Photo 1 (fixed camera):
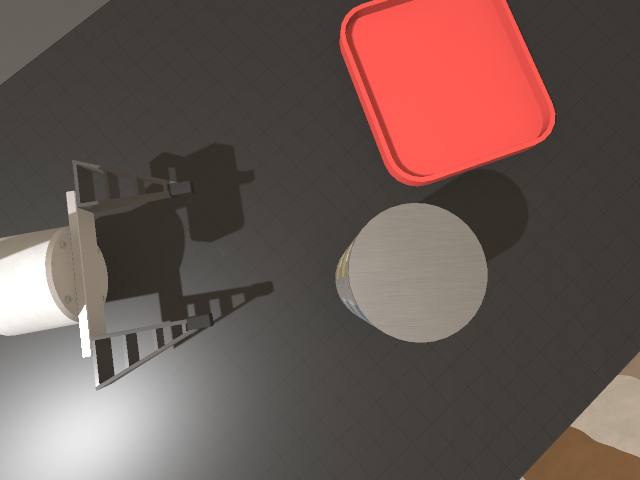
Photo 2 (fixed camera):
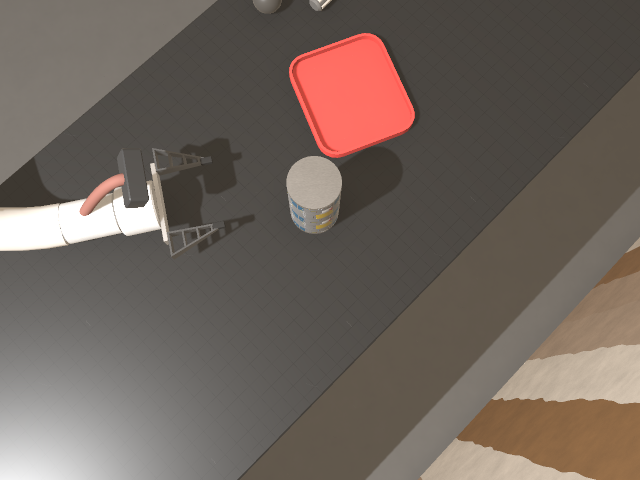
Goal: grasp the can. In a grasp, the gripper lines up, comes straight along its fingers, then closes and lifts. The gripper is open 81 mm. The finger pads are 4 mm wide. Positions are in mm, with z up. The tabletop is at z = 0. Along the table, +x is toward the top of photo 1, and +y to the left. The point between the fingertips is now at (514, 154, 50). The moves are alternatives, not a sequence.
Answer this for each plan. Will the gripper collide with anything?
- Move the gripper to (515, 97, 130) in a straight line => No
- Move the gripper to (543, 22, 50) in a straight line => Yes
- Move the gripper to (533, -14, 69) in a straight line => Yes
